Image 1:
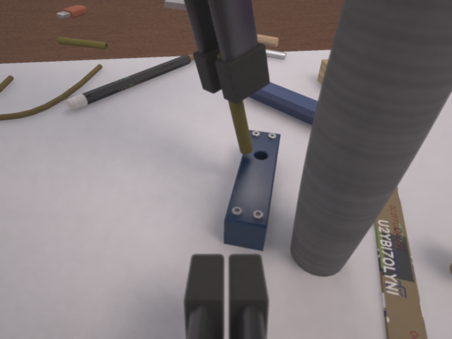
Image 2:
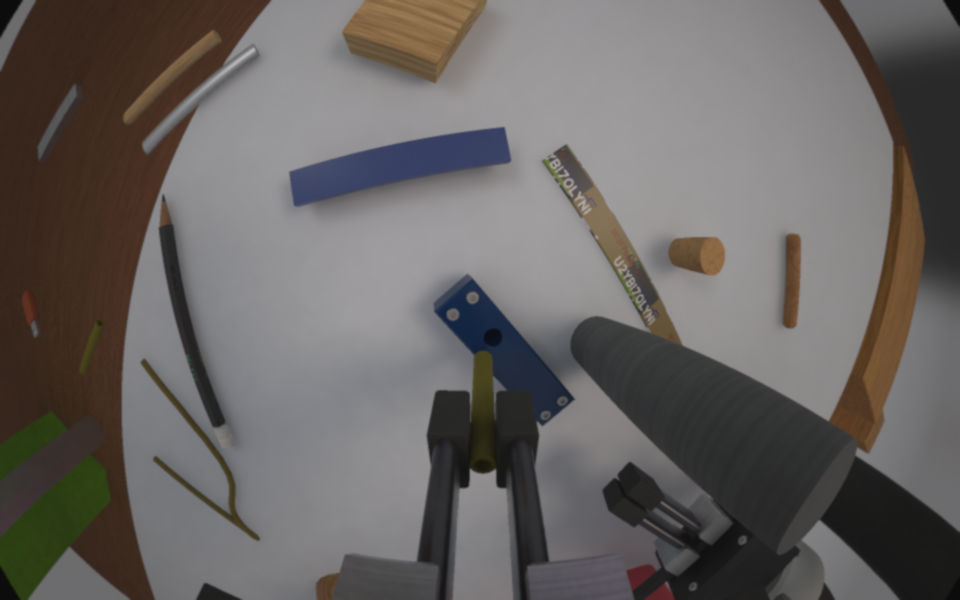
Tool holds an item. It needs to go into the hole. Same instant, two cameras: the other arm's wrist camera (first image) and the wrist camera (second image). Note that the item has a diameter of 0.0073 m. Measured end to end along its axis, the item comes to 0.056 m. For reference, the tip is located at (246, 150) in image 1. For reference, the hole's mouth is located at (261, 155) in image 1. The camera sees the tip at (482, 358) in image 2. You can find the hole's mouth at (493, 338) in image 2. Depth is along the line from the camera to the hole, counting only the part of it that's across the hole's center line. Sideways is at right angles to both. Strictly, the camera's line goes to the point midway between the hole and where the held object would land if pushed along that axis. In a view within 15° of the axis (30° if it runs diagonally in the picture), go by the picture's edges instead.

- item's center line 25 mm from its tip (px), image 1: (238, 112)
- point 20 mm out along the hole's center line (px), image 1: (264, 125)
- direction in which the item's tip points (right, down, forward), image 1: [0.21, 0.72, 0.66]
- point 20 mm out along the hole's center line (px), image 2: (503, 354)
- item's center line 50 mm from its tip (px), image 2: (482, 449)
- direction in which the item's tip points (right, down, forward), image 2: [0.00, -0.35, 0.93]
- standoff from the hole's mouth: 4 mm
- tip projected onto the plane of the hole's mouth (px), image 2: (481, 355)
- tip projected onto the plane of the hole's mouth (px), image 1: (246, 155)
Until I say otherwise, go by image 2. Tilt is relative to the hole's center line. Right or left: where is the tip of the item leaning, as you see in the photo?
right
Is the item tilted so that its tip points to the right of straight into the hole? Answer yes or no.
yes
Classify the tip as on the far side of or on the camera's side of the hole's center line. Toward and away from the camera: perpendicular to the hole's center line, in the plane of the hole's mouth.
far side
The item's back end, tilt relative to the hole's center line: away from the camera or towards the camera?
away
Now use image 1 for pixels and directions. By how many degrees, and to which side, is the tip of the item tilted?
13° to the right
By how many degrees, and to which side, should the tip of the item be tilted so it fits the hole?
13° to the left
